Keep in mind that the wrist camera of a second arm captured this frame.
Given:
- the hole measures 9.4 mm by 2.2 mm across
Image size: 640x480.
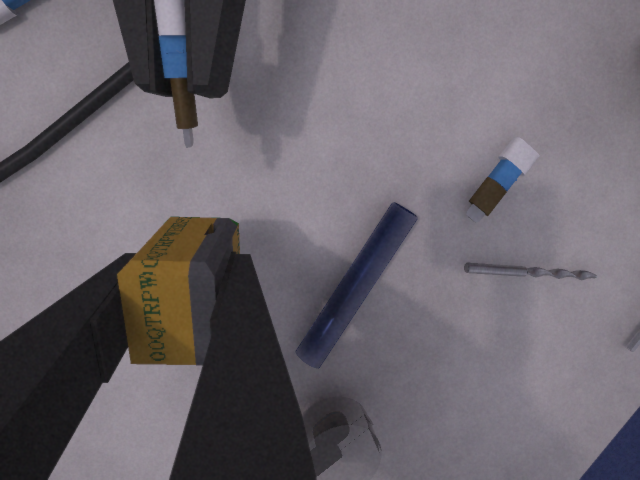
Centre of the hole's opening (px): [211, 229]
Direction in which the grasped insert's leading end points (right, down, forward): [0.02, 0.93, 0.37]
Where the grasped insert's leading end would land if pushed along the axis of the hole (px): [195, 218]
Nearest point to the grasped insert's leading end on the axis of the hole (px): [207, 152]
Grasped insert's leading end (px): [190, 146]
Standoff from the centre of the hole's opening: 21 mm
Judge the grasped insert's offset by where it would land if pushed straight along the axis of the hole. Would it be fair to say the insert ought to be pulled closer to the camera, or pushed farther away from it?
pulled
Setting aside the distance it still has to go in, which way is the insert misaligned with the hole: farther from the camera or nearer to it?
Farther
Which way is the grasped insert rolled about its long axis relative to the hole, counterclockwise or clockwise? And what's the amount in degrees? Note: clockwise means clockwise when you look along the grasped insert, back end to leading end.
Counterclockwise, 5.2°
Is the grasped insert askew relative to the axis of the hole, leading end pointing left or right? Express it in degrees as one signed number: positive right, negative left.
2.8
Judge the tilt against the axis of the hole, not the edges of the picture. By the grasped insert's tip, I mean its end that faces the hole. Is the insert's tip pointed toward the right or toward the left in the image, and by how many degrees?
Toward the right, 2.8°
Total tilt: 2.8°
